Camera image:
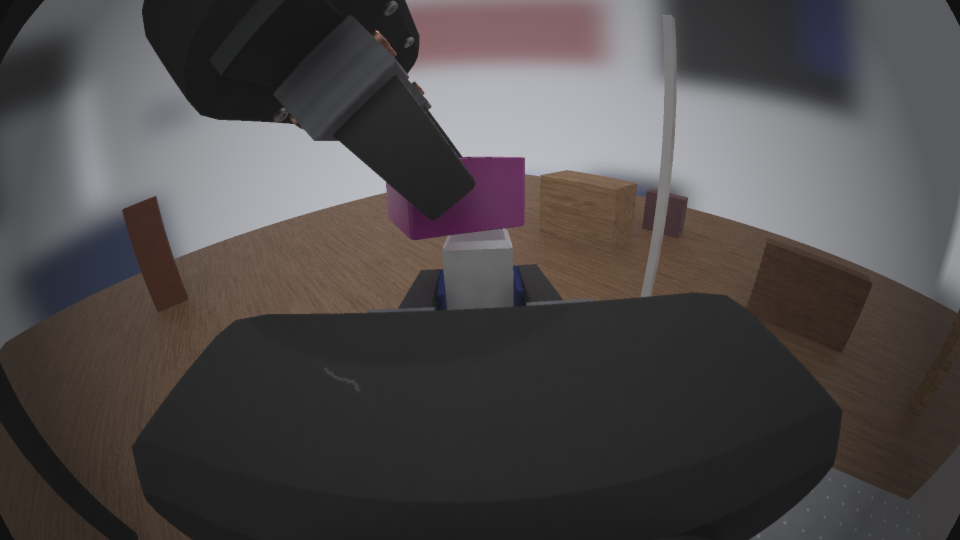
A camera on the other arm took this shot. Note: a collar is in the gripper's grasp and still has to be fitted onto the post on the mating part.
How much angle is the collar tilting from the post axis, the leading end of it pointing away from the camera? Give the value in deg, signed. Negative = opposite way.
-1
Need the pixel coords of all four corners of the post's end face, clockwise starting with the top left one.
(453, 228), (502, 226), (505, 239), (448, 242)
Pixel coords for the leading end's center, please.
(450, 221)
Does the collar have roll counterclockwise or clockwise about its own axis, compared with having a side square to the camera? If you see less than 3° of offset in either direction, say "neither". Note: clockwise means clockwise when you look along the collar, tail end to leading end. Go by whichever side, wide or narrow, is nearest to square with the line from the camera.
counterclockwise
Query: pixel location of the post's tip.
(477, 233)
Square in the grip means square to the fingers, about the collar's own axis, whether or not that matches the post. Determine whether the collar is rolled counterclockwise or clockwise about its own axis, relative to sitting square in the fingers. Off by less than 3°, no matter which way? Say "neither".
counterclockwise
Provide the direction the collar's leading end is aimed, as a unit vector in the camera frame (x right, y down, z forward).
[0.02, 0.94, 0.34]
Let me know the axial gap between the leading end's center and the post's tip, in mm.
3 mm
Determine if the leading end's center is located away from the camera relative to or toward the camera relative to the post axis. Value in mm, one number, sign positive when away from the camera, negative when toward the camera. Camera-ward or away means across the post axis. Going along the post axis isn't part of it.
6
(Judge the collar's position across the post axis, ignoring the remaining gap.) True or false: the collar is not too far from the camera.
False
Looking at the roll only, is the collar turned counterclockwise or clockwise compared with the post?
counterclockwise
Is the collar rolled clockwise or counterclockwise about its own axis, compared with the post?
counterclockwise
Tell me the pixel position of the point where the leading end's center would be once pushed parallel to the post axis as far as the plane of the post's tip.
(451, 231)
